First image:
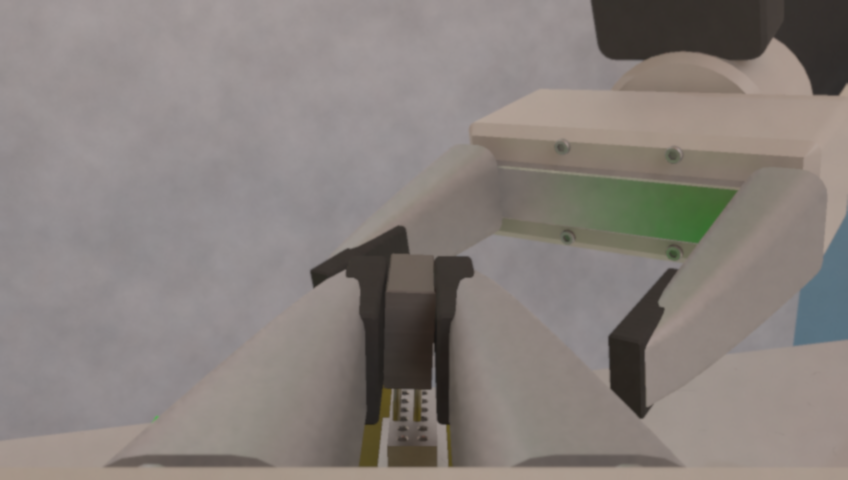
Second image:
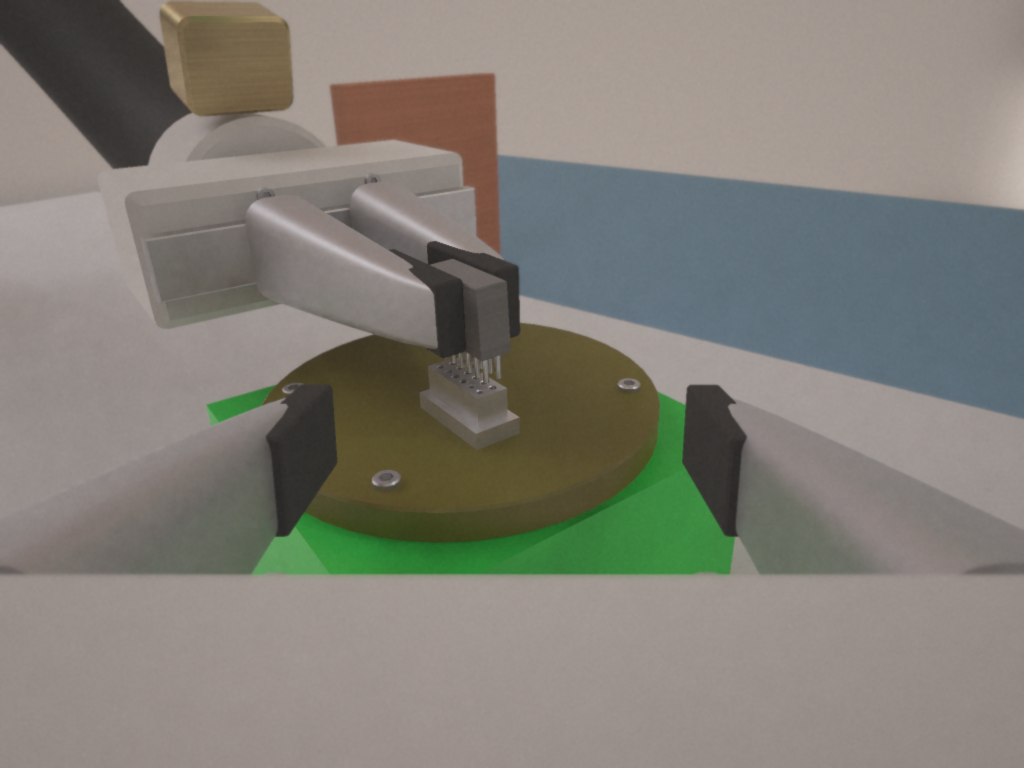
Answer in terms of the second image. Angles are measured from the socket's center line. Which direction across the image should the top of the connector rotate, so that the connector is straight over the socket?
Right

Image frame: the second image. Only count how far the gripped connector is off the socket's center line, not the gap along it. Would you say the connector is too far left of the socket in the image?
No
